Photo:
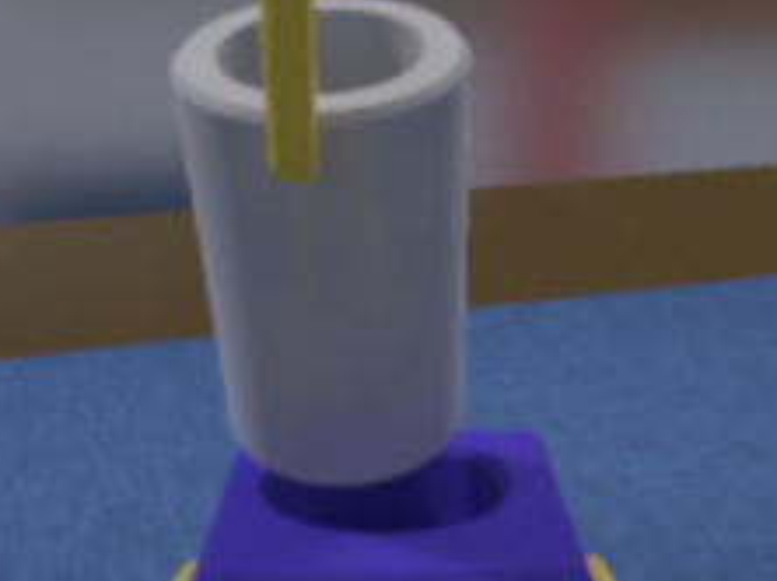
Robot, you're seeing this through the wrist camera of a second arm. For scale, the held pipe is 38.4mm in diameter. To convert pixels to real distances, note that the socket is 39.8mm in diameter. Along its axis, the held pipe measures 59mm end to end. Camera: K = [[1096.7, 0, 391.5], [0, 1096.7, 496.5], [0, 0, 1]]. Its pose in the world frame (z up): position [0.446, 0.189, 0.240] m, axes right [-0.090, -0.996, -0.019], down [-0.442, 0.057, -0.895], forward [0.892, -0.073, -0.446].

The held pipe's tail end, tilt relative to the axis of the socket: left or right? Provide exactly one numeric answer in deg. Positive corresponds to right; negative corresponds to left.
-1.5
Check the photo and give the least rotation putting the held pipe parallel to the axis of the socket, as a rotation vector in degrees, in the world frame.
[3, 21, 0]
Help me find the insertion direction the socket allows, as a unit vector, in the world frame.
[-0.06, 0.01, -1.00]
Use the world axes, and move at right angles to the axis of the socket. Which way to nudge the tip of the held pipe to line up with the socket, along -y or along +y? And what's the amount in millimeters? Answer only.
6.4 mm -y
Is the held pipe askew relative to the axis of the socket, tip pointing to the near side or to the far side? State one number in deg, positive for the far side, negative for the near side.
21.6
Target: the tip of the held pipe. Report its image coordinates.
(346, 405)
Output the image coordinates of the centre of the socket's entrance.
(386, 480)
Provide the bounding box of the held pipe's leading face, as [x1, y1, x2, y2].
[231, 337, 462, 485]
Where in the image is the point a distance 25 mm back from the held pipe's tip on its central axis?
(337, 276)
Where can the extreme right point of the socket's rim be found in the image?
(503, 477)
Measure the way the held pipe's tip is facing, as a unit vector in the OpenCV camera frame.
[0.03, 0.72, 0.70]
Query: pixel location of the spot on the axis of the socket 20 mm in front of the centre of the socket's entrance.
(384, 367)
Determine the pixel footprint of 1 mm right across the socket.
5.9
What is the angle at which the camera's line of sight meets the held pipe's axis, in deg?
50.6
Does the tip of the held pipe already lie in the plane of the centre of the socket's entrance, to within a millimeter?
no
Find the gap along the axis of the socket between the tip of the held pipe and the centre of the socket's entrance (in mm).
13.5
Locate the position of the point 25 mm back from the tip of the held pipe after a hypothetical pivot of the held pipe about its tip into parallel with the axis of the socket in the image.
(341, 253)
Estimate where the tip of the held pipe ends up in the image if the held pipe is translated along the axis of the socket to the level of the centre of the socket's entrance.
(349, 481)
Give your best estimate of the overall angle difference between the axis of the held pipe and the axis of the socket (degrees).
21.6
